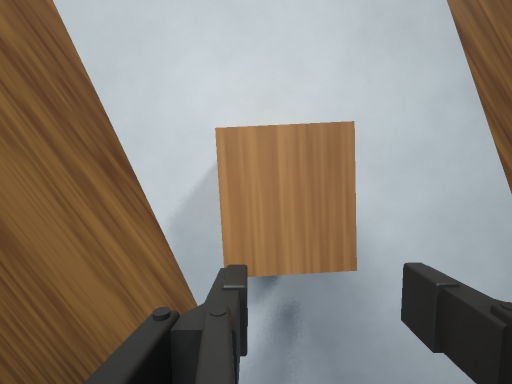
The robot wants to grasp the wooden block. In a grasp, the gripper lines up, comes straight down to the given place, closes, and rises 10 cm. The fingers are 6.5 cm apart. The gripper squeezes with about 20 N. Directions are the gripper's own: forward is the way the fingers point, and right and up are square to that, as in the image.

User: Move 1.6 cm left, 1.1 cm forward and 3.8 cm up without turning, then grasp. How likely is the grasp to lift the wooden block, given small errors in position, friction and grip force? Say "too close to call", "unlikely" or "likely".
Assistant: likely
